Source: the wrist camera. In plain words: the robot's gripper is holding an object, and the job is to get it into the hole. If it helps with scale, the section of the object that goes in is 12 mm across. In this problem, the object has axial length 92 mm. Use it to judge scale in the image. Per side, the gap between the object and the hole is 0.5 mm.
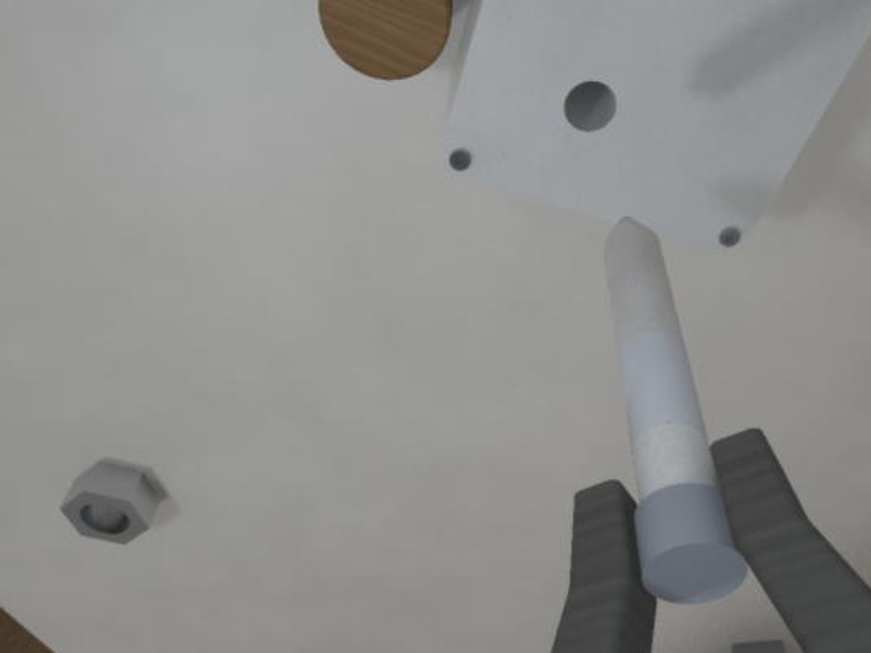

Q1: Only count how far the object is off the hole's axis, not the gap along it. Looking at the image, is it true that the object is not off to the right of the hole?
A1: No

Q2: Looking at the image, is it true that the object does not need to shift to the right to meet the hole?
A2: Yes

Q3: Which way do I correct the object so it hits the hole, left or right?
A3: left

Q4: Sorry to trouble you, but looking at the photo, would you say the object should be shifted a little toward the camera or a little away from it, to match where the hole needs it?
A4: toward

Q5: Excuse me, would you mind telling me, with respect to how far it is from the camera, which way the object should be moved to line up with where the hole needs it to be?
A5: Nearer the camera

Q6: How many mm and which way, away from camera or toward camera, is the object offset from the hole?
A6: 9.8 mm away from the camera.
